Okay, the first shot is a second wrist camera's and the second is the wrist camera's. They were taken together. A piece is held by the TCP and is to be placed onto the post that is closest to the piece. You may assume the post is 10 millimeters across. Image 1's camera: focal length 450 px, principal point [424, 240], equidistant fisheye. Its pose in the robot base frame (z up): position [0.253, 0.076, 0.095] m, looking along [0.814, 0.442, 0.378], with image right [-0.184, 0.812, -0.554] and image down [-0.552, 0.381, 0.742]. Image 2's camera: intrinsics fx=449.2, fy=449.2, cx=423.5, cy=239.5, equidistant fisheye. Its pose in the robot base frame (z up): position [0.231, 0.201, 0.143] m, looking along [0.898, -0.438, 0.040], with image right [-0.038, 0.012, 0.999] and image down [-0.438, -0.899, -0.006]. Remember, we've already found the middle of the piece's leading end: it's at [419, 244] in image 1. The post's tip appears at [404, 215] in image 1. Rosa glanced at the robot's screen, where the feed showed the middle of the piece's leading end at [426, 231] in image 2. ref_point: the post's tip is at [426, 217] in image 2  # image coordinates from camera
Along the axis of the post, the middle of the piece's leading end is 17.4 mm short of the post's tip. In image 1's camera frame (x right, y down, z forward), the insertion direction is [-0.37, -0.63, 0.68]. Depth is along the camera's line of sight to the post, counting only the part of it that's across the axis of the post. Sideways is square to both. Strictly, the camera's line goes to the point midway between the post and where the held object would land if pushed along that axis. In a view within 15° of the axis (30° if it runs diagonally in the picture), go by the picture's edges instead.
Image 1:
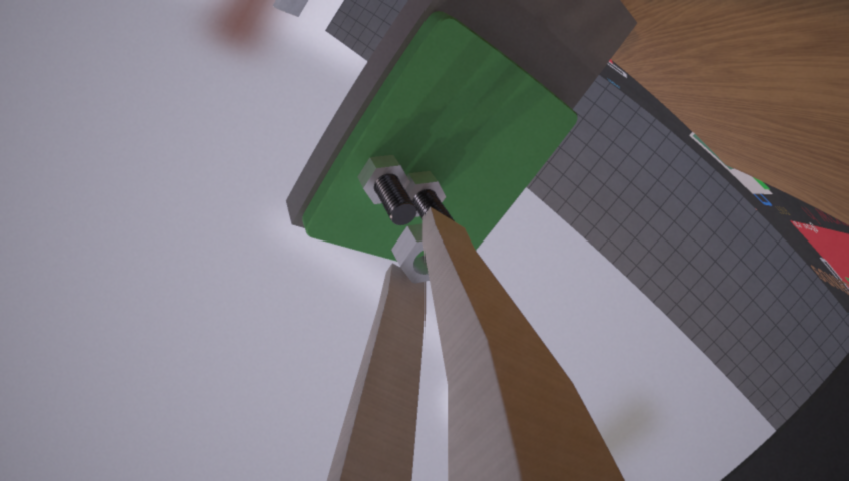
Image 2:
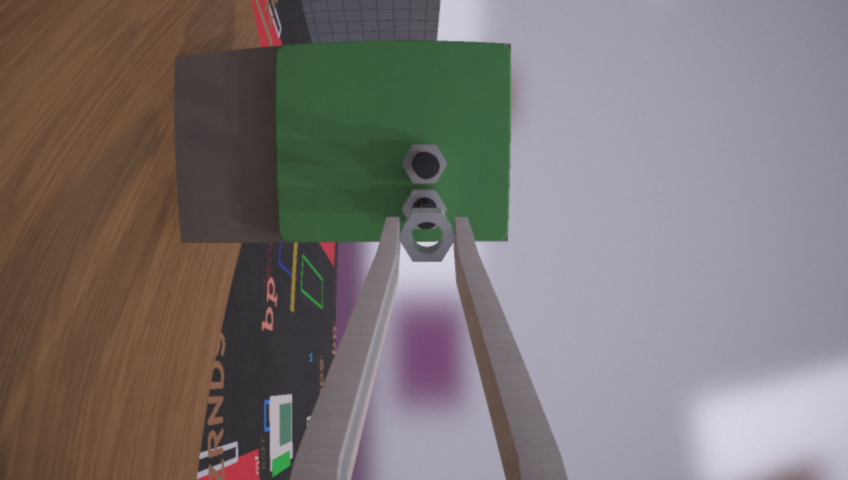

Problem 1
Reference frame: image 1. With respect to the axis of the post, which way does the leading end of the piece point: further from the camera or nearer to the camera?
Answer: further

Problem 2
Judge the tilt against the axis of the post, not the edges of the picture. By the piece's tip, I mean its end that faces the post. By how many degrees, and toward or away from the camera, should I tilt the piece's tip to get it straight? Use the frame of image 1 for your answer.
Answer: 3 degrees, toward the camera.

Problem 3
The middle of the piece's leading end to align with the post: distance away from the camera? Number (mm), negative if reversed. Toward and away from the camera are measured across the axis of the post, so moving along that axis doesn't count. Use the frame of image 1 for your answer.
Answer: 2.1

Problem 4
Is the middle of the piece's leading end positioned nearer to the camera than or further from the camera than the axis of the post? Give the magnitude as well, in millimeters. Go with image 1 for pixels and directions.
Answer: nearer, 2.1 mm

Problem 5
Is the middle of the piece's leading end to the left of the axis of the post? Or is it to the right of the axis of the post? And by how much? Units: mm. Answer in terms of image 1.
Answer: left, 0.5 mm

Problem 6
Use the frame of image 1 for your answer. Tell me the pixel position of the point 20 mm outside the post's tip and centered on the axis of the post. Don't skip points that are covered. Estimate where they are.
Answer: [426, 252]

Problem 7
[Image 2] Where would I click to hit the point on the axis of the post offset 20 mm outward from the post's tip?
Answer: [429, 226]

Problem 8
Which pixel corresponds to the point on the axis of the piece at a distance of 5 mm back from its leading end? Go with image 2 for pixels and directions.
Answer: [427, 235]

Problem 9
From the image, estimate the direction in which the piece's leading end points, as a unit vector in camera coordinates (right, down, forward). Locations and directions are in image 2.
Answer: [0.00, -0.26, 0.97]

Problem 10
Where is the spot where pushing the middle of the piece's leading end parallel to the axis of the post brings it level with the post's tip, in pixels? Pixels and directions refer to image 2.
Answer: [424, 222]

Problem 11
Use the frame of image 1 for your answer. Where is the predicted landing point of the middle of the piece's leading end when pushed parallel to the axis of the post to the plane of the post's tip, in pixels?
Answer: [400, 211]
